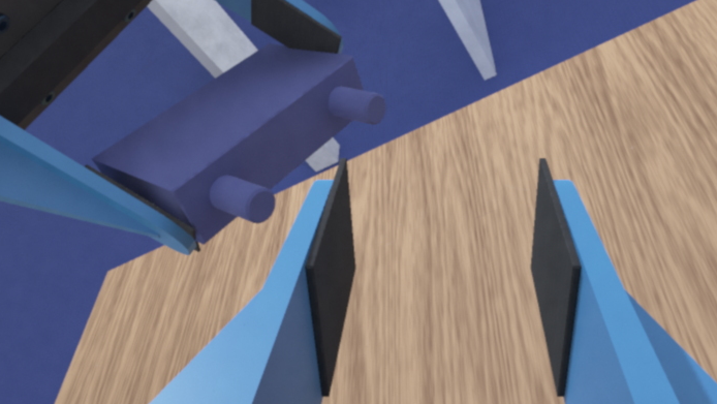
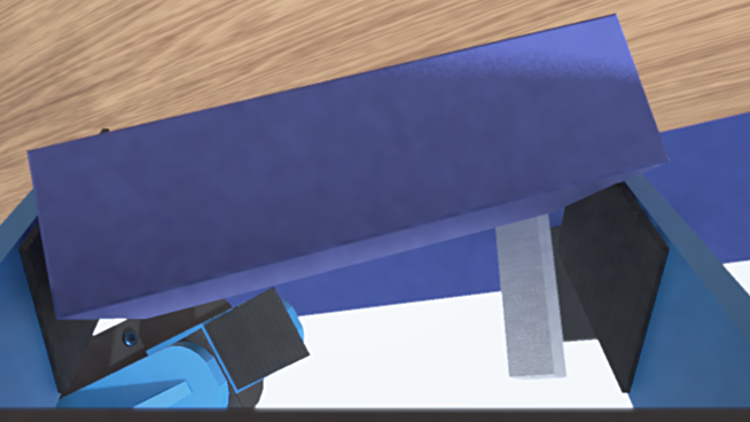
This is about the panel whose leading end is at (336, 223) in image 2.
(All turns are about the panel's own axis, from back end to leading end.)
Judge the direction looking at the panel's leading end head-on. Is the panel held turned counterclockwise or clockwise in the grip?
Clockwise
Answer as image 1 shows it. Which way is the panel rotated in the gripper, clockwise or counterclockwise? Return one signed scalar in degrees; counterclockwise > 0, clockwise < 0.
-15
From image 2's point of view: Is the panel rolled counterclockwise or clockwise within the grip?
Counterclockwise
